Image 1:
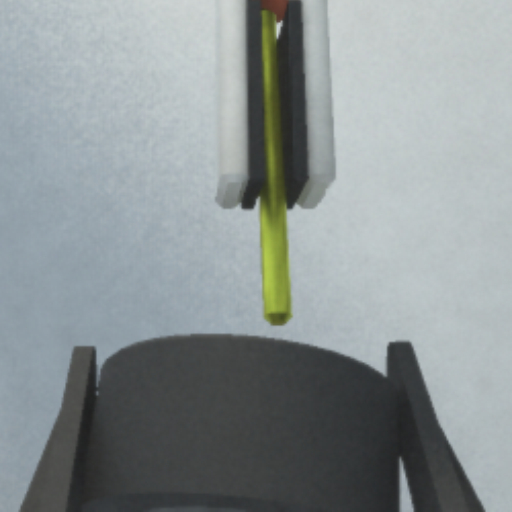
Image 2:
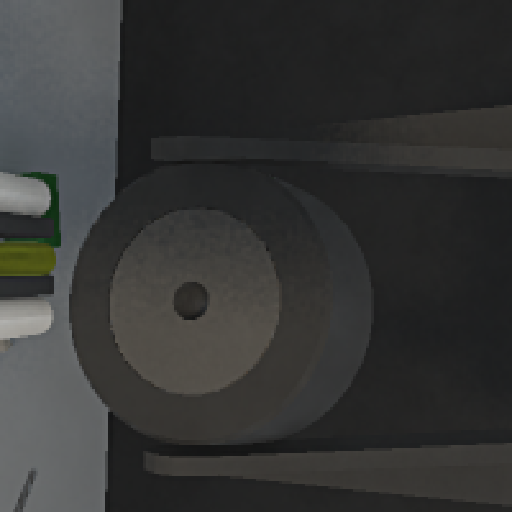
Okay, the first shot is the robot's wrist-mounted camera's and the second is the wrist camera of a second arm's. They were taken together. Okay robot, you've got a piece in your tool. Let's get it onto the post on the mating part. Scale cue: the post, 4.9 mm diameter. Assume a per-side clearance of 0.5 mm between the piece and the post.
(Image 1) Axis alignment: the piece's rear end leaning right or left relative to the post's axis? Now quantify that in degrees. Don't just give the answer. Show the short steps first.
Leading end at [249, 383]
10 mm back along its center line: [243, 457]
If it were straight, that would be at [251, 458]
The difference has a component of 7.8 px left
At about 7.18 px/mm, that's 7.8 / 7.18 = 1.1 mm
Its rear end leans asin(1.1 / 10) = 6° that way, so its leading end points right
Answer: left, 6°
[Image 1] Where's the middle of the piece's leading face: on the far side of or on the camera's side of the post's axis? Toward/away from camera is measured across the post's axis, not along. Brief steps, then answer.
Image 1: leading end at [249, 383], post at [278, 323]
Image 2: leading end at [190, 300], post at [45, 259]
Let g be the gap along the axis, d the offset away from image 1's camera, and s the offset to the right in image 1
s ≈ -4.9 mm
In image 1 it looks 8.1 mm out along the axis: 0.95 g + 0.31 d = 8.1
In image 2 it looks 21.6 mm out along the axis: 0.52 g - 0.85 d + 0.06 s = 21.6
Solving: g = 14.1 mm, d = -17.1 mm
Answer: camera's side
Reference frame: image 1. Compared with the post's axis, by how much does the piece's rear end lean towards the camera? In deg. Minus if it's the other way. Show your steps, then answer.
If it were straight, the piece would be seen about 75° from end-on
It's seen about 74° from end-on
Its rear end leans 75 - 74 = 1° towards the camera, so its leading end points away from the camera
Answer: 1
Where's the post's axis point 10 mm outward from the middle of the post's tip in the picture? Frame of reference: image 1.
[281, 386]
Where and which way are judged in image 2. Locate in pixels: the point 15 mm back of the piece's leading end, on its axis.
[231, 308]
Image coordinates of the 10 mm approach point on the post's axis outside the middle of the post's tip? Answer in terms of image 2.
[80, 259]
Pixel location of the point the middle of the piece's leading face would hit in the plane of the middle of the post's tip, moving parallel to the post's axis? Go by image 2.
[147, 303]
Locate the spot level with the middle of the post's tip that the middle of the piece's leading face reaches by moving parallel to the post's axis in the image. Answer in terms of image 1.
[246, 287]
